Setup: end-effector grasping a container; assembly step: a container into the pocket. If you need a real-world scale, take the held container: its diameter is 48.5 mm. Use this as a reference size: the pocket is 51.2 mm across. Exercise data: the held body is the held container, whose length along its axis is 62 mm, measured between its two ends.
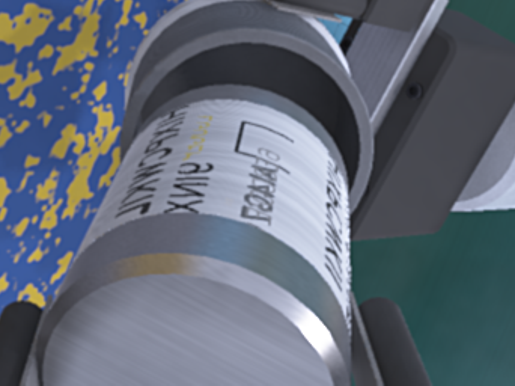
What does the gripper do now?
Tilt the container's tail end 10° to the right and 5° toward the viewer, pivoting on its leading end. Shift the container 3.2 mm to the right and 4.6 mm toward the viewer. Then slide it straight in.
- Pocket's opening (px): (246, 152)
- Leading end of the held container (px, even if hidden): (235, 181)
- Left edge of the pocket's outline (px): (133, 167)
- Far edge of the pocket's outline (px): (259, 254)
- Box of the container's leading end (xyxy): [137, 90, 337, 266]
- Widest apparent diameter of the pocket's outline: 228 px
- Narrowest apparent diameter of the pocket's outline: 212 px
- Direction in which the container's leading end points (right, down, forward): [0.16, -0.34, 0.93]
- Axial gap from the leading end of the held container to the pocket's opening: 4.5 mm
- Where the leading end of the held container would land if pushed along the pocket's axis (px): (234, 173)
